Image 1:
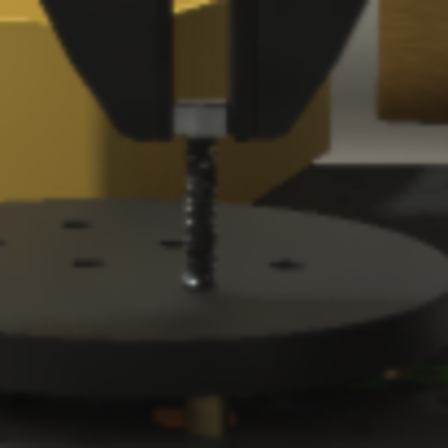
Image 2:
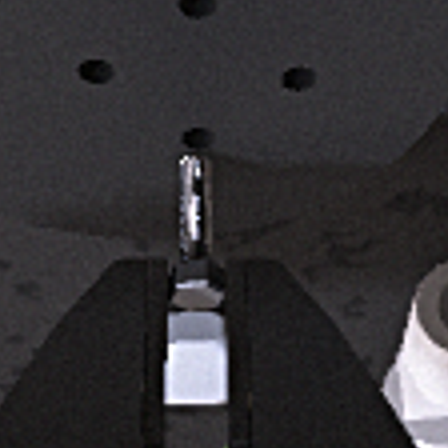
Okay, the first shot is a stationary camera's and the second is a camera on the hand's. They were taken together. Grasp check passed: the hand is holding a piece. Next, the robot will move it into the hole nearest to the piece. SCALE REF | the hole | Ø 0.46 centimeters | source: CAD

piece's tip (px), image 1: [200, 283]
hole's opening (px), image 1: [200, 287]
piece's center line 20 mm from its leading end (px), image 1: [202, 114]
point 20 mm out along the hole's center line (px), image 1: [200, 121]
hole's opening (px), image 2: [198, 138]
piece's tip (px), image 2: [194, 163]
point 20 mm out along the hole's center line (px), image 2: [198, 267]
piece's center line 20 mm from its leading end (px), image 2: [197, 288]
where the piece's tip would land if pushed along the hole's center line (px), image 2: [195, 156]
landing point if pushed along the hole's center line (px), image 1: [200, 294]
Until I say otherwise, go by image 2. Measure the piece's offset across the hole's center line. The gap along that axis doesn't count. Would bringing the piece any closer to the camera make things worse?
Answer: No
